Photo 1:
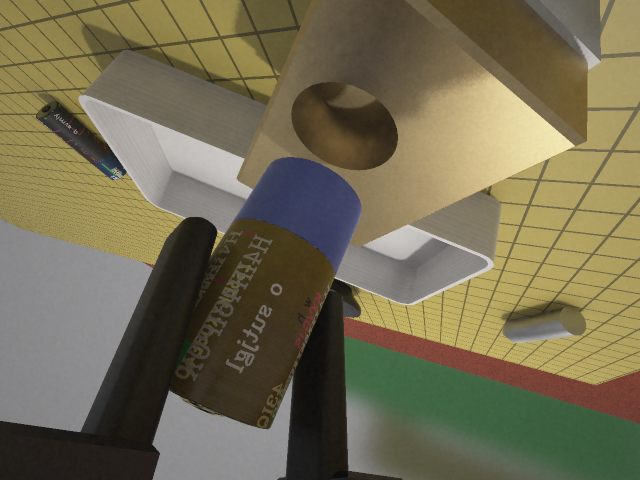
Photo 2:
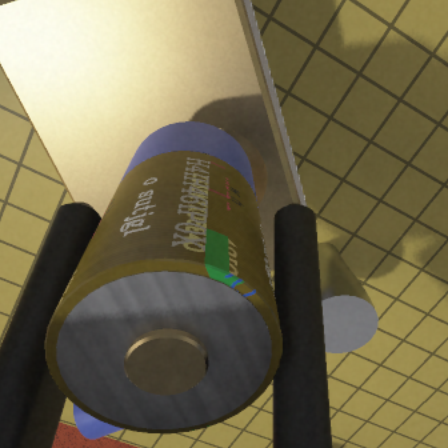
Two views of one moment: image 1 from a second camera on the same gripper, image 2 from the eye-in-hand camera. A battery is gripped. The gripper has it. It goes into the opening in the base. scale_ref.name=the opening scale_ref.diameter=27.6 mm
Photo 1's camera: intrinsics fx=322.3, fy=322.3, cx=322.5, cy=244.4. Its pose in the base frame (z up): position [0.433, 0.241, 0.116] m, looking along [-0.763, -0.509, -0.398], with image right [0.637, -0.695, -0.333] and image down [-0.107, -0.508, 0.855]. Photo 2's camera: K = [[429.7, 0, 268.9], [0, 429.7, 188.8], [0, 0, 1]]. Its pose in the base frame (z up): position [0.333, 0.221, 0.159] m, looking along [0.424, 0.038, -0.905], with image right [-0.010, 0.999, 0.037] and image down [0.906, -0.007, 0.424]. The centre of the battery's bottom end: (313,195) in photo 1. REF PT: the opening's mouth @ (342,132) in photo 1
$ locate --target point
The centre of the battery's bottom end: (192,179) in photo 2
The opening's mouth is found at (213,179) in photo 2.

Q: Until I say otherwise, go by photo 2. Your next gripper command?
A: Tilt the battery's back end 4 degrees to the left, pivoting on its tip. Move the battery 4.8 mm to the right and 5.8 mm away from the viewer. Then guide it straight in.
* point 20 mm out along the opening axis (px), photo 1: (315,196)
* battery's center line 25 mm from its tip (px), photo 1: (267,281)
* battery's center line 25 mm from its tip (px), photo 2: (183,240)
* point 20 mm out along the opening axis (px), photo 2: (206,216)
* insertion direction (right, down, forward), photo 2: [-0.04, -0.42, 0.90]
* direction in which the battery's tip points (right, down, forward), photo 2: [-0.11, -0.42, 0.90]
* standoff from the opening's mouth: 15.6 mm
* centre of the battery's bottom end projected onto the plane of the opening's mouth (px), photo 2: (200,154)
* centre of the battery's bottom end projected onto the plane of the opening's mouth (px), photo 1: (333,149)
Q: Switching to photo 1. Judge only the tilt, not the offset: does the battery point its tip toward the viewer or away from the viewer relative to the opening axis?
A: away
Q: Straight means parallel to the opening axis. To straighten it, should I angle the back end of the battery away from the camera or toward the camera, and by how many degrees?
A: Away from the camera, 2 degrees
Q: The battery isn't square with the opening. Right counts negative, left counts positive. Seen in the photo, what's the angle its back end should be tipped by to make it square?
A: -4°
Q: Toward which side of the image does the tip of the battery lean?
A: Right
